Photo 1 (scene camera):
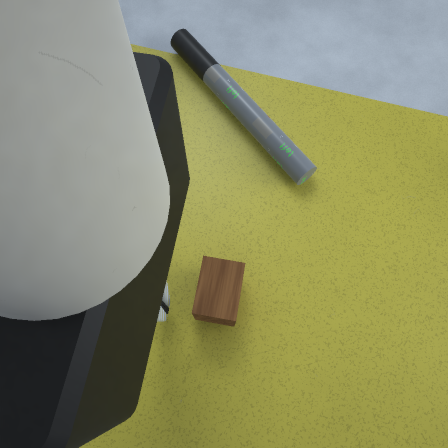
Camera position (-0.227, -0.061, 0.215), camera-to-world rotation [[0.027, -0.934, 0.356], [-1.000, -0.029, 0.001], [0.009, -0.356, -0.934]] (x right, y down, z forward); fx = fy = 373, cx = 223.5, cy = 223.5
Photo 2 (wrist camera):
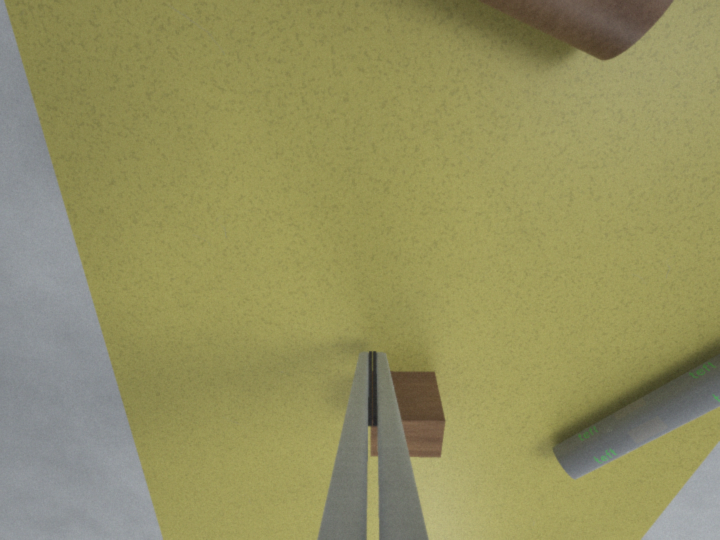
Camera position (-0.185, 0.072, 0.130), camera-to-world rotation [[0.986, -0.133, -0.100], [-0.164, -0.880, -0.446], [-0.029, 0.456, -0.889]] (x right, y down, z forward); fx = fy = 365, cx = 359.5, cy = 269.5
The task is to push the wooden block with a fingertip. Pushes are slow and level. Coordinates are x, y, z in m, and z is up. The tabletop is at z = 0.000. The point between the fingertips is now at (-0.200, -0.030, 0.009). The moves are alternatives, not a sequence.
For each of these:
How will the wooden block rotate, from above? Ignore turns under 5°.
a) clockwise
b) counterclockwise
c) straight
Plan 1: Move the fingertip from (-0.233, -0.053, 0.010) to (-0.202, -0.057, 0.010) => c
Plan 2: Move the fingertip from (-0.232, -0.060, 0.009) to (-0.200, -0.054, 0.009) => a
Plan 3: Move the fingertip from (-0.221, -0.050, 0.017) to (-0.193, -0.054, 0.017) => a
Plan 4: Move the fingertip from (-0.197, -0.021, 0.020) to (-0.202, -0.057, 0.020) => b
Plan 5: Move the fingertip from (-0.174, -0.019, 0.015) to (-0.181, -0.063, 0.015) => a
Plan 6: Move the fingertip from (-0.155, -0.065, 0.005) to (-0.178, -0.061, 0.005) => c
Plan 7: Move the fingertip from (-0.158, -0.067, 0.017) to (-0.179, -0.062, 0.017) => c
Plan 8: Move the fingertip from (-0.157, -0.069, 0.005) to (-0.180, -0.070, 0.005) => a
